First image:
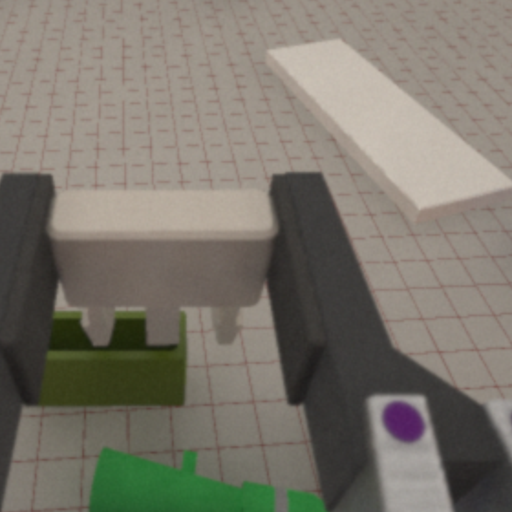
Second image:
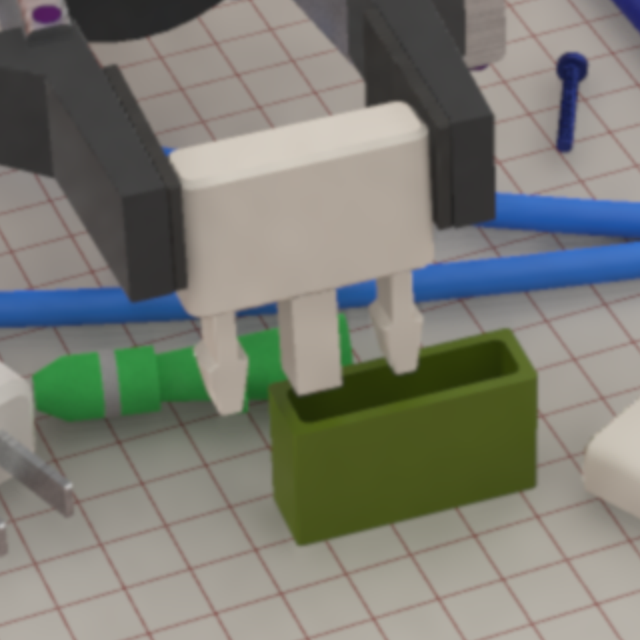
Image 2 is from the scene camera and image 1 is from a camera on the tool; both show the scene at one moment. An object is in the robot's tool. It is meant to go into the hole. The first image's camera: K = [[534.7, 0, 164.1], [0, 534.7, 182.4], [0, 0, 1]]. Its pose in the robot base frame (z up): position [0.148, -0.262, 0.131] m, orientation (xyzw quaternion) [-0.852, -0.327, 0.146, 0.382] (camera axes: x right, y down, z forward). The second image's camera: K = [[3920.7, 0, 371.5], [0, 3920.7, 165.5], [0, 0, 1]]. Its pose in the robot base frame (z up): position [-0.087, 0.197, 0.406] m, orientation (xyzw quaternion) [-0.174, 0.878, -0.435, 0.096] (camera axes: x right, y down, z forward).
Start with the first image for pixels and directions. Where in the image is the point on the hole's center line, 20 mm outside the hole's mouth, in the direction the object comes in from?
(94, 280)

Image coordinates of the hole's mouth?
(101, 334)

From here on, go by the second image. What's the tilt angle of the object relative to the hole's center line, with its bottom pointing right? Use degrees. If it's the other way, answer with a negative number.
2

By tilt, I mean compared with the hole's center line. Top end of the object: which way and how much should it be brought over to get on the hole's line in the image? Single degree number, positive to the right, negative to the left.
2°

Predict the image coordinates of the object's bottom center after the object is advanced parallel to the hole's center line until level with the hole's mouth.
(312, 397)

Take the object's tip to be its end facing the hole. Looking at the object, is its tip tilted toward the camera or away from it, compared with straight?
toward

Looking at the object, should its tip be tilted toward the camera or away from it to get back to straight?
away

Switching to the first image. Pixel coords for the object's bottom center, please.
(163, 328)

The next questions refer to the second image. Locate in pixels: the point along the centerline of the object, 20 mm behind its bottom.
(304, 267)

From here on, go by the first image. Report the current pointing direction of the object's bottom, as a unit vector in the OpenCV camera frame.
[0.00, 0.68, 0.74]

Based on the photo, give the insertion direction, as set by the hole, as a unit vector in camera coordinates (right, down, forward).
[0.00, 0.75, 0.67]

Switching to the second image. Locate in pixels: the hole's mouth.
(403, 380)

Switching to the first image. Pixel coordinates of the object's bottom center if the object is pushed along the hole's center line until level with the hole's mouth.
(163, 338)

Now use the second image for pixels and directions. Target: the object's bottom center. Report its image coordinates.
(311, 378)

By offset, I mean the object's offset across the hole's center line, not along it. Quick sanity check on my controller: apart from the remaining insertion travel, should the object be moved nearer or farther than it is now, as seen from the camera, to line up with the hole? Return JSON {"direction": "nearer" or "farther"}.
{"direction": "farther"}

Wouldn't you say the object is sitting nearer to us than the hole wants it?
Yes

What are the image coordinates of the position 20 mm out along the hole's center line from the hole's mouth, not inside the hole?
(401, 277)

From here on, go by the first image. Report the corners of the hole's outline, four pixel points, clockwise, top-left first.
(29, 318), (177, 317), (178, 350), (22, 351)

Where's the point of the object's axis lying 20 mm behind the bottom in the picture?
(162, 280)

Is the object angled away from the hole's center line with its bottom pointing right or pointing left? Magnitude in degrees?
1° right

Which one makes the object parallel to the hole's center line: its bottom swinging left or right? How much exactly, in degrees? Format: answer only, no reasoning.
1° left
